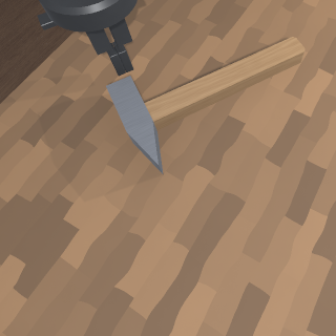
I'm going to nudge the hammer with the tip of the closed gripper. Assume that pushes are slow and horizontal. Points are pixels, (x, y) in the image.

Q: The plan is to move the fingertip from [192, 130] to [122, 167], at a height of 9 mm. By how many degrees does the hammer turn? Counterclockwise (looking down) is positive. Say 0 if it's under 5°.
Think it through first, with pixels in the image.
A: In the image, it goes mostly left.
The center of mass is at [146, 114].
The push's line passes below the center of mass.
Pushing left, below the center of mass, turns it clockwise.
Answer: -38
